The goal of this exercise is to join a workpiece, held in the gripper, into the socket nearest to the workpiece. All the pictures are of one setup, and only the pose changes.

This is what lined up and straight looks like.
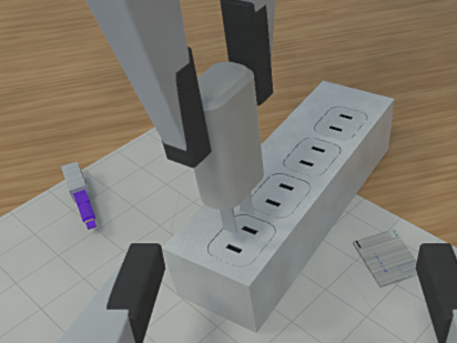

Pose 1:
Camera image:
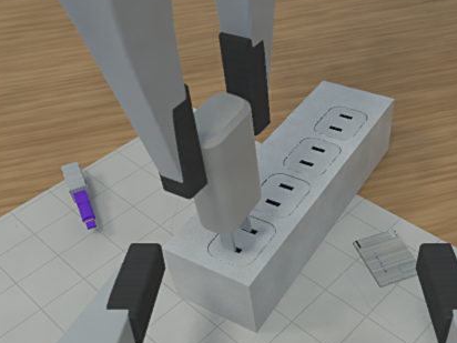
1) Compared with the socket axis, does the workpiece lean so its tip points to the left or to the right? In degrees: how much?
Right, 1°
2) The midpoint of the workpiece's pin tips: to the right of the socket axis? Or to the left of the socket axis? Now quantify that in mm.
Left, 2.0 mm
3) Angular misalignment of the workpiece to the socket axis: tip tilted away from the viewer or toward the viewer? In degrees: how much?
Away, 4°
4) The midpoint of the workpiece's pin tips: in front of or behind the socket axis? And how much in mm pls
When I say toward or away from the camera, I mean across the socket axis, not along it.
In front, 1.1 mm
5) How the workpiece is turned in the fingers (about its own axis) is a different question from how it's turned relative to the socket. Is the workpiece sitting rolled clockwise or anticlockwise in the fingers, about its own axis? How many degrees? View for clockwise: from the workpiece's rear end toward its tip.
0°
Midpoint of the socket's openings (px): [241, 239]

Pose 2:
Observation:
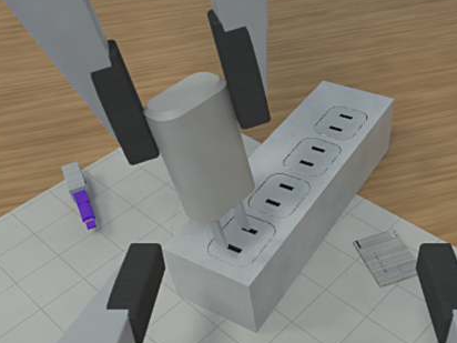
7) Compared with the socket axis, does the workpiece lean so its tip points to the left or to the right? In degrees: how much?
Right, 7°
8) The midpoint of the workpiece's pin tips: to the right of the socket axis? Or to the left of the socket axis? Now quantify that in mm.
Left, 3.2 mm
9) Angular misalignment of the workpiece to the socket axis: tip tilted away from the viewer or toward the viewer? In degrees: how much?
Toward, 5°
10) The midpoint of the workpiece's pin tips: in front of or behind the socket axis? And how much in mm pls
In front, 8.8 mm
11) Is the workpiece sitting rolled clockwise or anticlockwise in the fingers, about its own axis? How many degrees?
Anticlockwise, 30°
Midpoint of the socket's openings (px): [241, 239]

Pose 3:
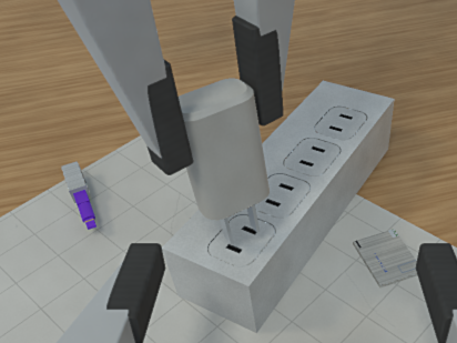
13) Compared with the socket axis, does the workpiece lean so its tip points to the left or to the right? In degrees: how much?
Right, 3°
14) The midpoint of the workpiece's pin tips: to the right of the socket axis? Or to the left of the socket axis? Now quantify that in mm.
Right, 0.6 mm
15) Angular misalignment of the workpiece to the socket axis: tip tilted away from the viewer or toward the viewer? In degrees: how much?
Toward, 3°
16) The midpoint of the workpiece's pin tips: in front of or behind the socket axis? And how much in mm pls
In front, 3.8 mm
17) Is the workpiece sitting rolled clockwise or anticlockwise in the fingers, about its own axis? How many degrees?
Clockwise, 9°
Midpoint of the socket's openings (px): [241, 239]

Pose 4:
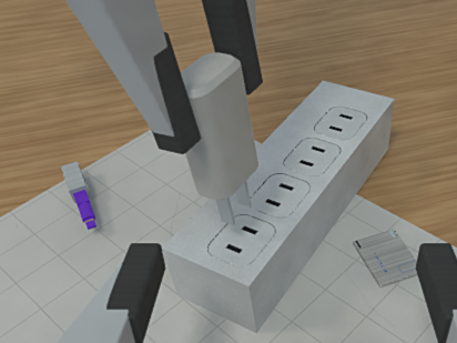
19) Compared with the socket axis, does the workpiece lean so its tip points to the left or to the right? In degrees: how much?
Right, 3°
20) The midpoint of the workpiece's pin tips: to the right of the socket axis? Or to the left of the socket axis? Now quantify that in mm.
Left, 0.3 mm
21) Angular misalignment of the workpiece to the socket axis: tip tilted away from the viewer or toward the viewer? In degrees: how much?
Toward, 2°
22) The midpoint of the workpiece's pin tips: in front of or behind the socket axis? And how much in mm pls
Behind, 4.9 mm
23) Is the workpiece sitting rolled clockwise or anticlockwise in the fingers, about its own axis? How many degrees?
0°
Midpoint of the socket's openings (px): [241, 239]

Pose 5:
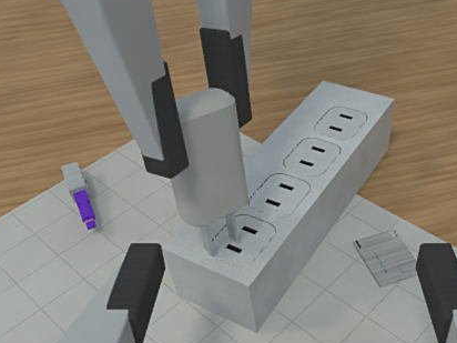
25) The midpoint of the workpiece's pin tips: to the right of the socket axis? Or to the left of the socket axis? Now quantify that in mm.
Left, 9.2 mm
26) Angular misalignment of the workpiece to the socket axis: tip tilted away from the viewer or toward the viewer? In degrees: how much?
Toward, 9°
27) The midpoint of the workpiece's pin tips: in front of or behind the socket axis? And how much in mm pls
In front, 2.6 mm
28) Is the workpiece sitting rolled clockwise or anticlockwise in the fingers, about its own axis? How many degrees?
Clockwise, 23°
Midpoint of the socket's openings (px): [241, 239]

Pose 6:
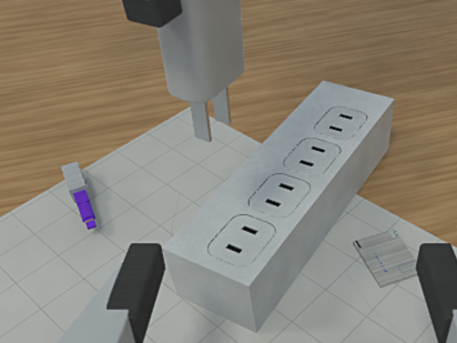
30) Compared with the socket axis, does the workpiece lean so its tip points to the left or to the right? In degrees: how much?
Left, 3°
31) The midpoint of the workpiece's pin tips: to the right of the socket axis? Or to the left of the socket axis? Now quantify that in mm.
Left, 3.6 mm
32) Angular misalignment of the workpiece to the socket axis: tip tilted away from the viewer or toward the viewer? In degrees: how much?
0°
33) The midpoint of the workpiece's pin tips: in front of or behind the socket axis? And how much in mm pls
Behind, 2.9 mm
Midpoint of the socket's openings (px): [241, 239]

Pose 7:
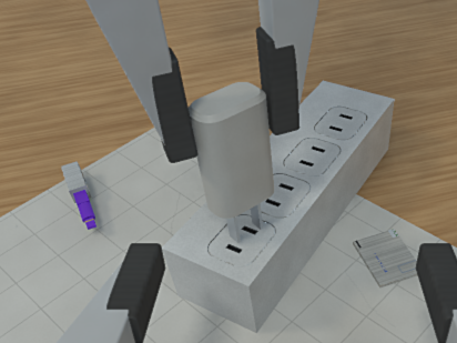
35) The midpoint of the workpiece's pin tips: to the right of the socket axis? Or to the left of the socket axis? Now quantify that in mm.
Right, 2.5 mm
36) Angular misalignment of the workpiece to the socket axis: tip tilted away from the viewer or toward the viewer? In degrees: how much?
Toward, 3°
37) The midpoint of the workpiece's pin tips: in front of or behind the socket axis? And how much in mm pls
Behind, 3.1 mm
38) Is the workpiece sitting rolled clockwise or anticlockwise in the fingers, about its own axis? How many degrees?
Anticlockwise, 18°
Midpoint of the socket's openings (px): [241, 239]
